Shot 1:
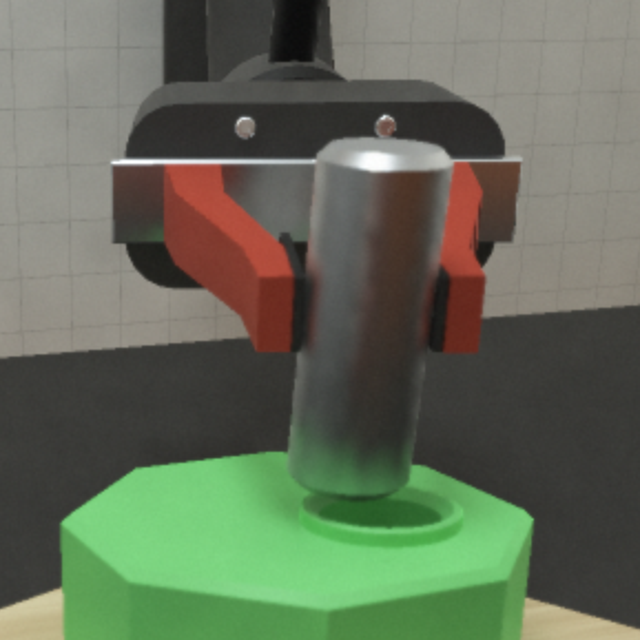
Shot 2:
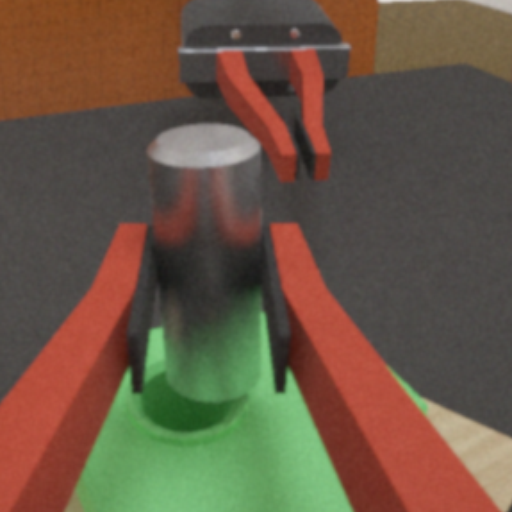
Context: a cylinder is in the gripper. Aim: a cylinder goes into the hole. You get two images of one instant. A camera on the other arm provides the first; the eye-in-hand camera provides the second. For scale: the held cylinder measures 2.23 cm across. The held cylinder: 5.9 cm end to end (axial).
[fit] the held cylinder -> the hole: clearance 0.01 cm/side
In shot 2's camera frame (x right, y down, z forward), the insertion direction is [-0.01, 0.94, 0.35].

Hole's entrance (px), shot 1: [380, 505]
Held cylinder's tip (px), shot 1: [346, 482]
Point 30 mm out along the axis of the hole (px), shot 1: [391, 344]
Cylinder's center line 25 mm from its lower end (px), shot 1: [362, 349]
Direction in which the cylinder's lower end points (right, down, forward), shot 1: [-0.02, 0.89, 0.45]
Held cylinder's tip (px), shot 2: [214, 377]
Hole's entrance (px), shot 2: [186, 392]
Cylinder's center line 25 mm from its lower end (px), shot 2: [210, 288]
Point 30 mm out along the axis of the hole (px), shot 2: [184, 294]
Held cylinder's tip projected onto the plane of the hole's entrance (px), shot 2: [213, 391]
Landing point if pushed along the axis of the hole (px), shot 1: [345, 506]
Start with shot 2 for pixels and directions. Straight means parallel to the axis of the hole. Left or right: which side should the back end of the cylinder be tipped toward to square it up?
Right
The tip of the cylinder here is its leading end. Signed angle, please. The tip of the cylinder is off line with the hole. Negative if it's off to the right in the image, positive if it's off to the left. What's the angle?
-3°
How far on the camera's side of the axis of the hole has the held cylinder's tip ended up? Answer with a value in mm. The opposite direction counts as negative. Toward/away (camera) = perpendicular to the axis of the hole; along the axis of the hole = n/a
-0.3
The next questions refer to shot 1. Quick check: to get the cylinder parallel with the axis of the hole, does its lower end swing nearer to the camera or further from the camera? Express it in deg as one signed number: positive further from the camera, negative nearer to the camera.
-5
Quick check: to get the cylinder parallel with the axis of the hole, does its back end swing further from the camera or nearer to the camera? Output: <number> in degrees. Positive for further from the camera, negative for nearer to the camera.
5
